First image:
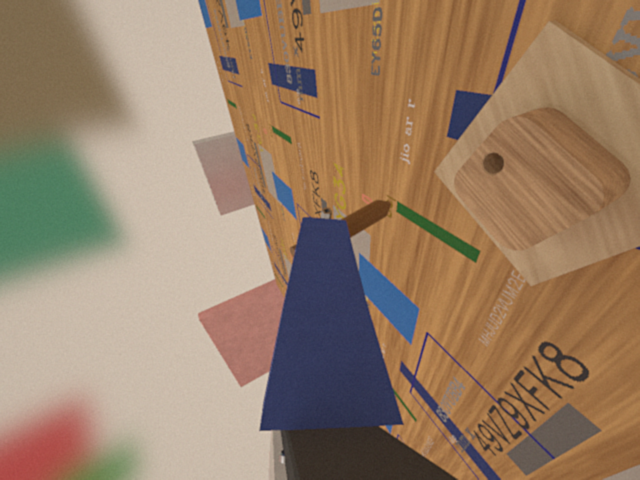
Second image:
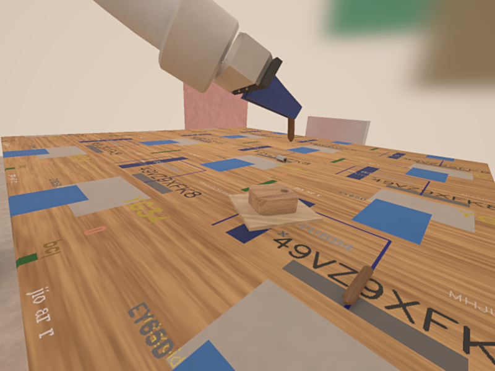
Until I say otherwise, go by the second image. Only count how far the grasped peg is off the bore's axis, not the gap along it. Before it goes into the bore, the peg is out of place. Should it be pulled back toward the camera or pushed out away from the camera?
Pulled back
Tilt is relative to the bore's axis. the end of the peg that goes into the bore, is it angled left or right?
right
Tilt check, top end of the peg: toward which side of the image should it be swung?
Right
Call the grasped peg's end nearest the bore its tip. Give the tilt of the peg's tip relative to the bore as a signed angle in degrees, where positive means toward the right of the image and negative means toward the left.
+6°
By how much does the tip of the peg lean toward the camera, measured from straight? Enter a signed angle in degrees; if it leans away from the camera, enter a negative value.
-3°
